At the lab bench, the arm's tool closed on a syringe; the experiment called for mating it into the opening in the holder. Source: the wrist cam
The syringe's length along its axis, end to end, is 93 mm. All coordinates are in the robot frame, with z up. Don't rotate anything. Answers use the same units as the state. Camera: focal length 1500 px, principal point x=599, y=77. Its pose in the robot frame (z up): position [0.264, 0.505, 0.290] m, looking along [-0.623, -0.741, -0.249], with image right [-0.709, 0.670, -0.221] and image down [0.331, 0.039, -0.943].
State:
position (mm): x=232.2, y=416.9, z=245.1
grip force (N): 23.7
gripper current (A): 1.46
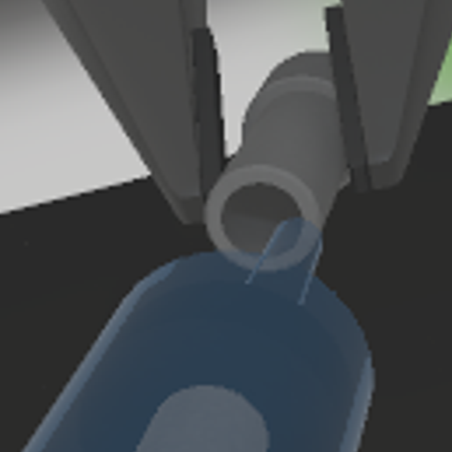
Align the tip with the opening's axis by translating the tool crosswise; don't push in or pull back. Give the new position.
x=235.1, y=414.2, z=246.2
